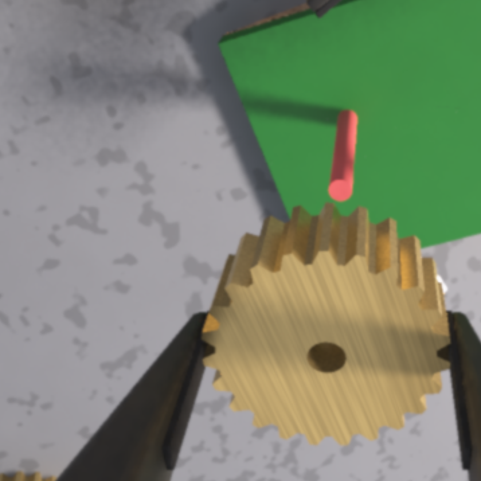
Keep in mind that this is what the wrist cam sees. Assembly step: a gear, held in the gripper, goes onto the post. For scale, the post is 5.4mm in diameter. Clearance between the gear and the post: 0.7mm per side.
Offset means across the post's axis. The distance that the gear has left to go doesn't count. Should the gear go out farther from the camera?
No
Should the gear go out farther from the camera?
No
